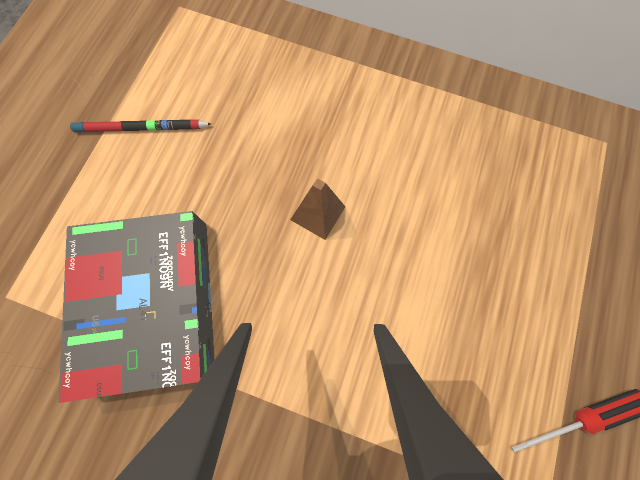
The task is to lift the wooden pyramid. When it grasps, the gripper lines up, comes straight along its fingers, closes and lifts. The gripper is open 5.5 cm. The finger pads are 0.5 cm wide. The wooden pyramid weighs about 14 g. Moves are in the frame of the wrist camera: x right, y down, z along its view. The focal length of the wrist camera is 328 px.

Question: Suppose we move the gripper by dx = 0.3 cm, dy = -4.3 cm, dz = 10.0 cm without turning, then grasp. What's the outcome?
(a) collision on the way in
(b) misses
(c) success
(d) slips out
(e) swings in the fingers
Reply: d

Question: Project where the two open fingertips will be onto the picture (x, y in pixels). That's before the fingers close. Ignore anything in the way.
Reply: [282, 234] and [355, 235]

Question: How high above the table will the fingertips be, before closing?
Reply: 0.6 cm

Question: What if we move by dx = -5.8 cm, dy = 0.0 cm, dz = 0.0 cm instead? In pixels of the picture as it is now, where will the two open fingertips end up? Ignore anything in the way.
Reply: [123, 326] and [246, 327]

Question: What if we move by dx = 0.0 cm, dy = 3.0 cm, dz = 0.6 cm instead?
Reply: [254, 386] and [371, 387]

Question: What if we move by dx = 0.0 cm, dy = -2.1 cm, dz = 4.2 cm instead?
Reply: [266, 271] and [362, 272]

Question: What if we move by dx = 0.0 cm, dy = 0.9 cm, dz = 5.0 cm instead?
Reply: [269, 319] and [360, 320]

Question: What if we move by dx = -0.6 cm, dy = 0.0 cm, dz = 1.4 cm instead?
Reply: [245, 319] and [356, 320]

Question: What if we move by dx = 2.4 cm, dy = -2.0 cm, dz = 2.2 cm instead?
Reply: [307, 277] and [413, 278]

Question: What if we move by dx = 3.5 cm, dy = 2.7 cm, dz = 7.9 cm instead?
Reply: [326, 334] and [405, 335]

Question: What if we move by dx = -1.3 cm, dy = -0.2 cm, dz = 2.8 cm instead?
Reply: [238, 309] and [340, 310]
